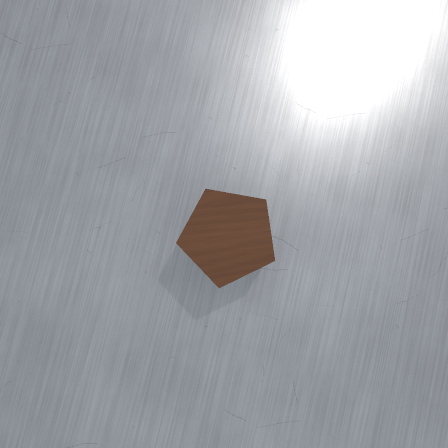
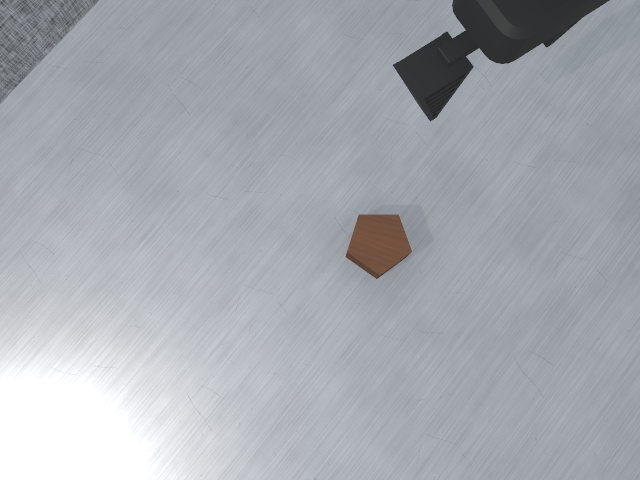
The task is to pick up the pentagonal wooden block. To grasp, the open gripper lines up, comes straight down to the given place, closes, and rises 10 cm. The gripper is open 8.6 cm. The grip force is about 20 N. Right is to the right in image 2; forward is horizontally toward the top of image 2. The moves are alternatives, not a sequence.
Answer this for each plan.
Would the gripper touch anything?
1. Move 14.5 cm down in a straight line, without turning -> Yes
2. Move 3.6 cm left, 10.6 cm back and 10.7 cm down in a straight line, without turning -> No
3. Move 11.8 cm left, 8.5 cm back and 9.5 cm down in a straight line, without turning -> No
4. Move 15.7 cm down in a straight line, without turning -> Yes
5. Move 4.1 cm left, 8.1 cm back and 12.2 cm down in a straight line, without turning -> Yes
